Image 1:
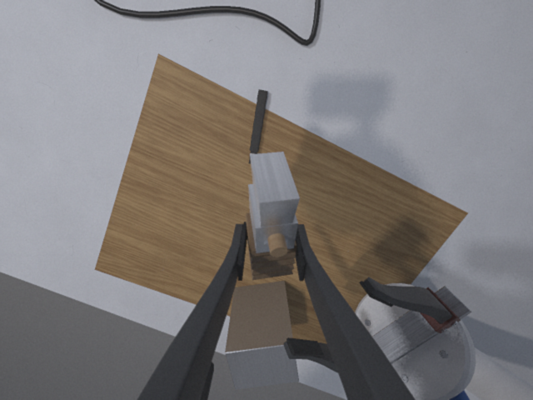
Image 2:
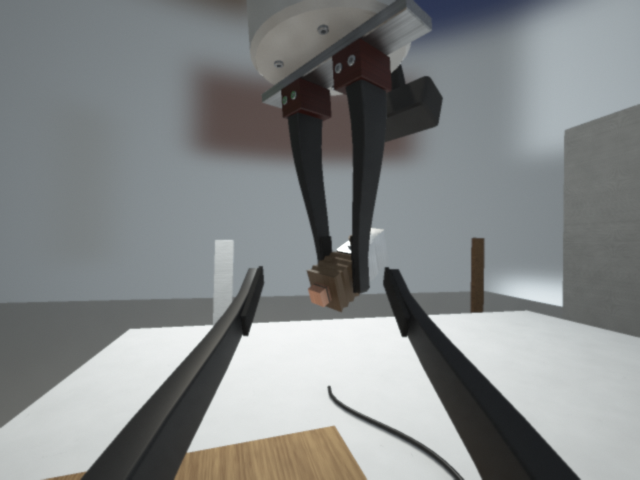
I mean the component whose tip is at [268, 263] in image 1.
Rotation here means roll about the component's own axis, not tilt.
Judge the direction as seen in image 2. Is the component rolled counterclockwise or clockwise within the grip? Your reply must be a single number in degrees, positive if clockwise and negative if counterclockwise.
9.2
